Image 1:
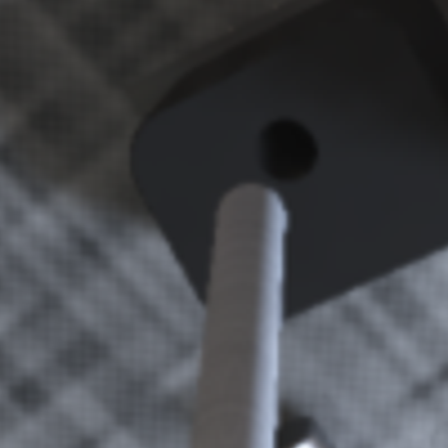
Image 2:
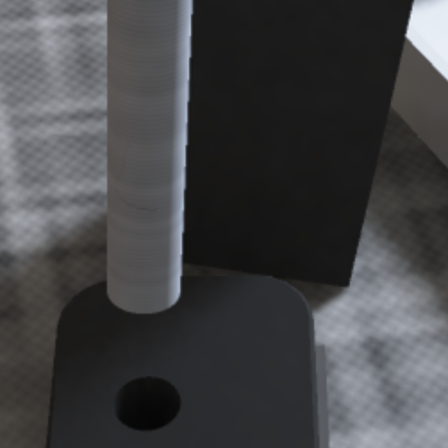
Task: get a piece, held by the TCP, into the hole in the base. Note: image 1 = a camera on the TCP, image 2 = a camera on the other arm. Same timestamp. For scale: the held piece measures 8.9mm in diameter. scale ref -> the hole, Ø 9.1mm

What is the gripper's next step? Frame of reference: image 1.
Tilt the piece's rear end 12° left, pivoting on its leading end. Shift the piece 1 mm up in the image. Then push it straight in.
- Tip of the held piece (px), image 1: (250, 216)
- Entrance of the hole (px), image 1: (286, 150)
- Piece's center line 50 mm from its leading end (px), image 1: (238, 363)
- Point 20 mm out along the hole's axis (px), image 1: (254, 197)
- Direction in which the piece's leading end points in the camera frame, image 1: [0.07, -0.55, 0.83]
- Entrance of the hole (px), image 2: (147, 403)
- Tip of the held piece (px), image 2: (143, 290)
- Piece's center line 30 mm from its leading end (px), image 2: (147, 71)
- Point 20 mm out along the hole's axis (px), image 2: (134, 306)
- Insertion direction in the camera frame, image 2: [0.09, 0.60, 0.80]
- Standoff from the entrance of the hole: 23 mm
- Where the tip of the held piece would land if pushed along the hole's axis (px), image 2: (157, 405)
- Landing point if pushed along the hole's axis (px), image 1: (288, 160)
